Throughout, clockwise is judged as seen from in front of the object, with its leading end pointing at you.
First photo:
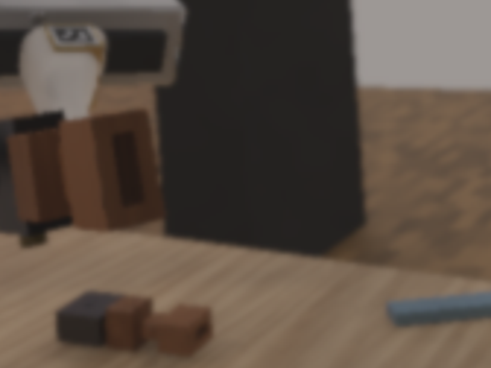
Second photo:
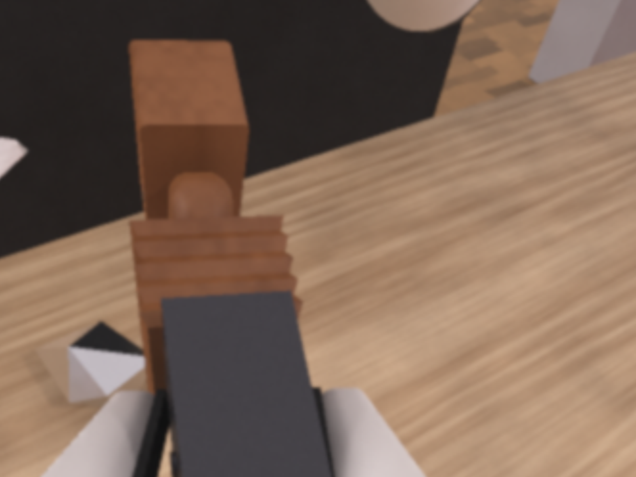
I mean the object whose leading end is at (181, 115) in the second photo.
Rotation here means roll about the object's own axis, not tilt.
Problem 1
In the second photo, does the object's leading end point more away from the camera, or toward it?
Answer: away
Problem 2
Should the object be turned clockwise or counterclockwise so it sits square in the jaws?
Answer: clockwise
